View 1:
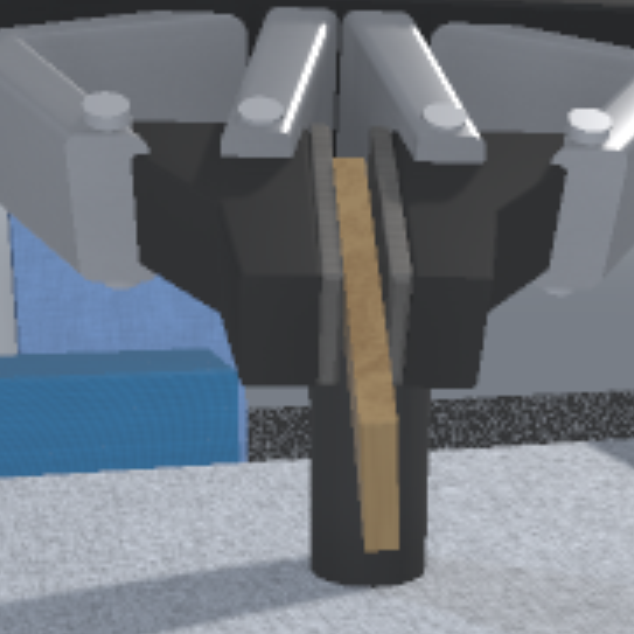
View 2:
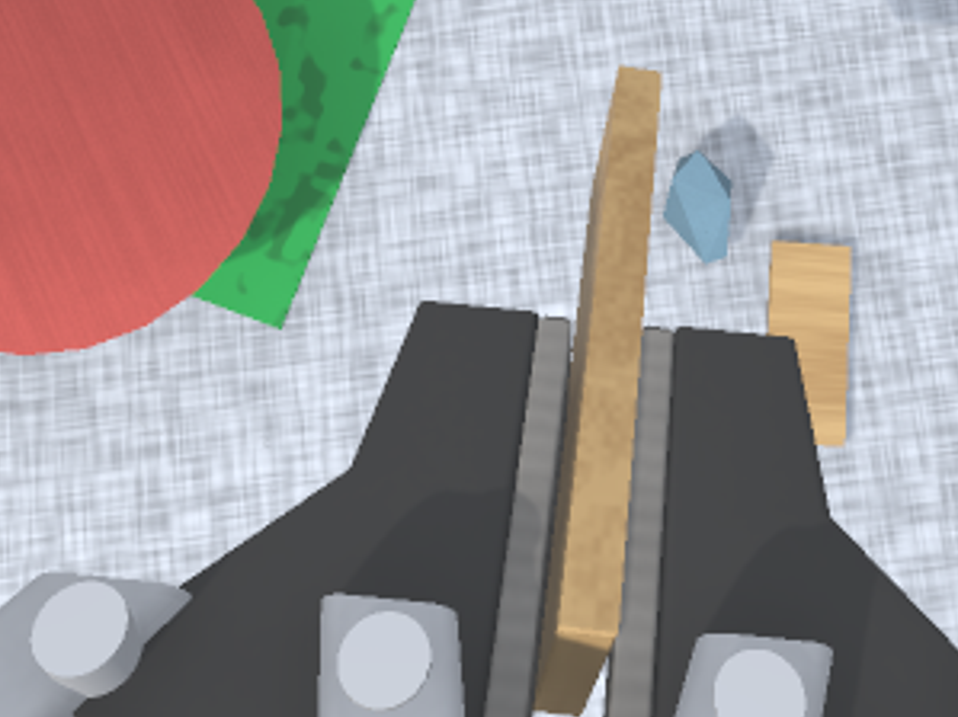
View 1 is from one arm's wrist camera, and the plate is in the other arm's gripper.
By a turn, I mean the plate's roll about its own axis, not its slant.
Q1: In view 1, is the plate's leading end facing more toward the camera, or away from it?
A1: Toward
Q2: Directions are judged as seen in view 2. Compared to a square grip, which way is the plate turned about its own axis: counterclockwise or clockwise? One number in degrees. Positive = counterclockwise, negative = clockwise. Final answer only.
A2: -5
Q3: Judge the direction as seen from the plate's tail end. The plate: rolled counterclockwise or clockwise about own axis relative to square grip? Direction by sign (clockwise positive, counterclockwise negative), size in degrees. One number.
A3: 5
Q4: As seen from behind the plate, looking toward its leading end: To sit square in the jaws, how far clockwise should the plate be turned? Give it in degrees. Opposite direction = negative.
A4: -5
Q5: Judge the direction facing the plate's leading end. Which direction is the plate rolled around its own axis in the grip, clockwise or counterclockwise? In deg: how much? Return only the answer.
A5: Counterclockwise, 5°
